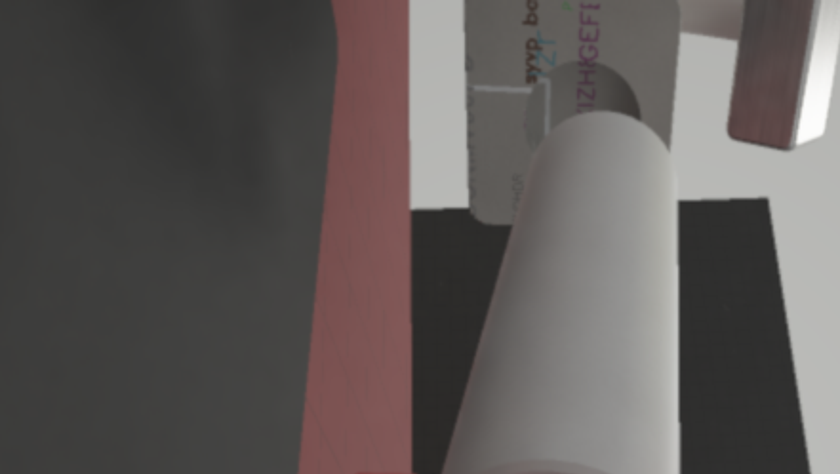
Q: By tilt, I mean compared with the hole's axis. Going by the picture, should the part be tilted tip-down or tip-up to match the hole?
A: tip-down
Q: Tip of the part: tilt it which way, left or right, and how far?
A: 4° to the left
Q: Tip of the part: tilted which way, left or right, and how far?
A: 4° to the right
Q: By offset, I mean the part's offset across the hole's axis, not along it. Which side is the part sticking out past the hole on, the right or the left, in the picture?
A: right
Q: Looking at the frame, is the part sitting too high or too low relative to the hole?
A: Too high
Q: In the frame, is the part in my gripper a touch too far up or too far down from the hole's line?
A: up
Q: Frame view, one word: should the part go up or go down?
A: down
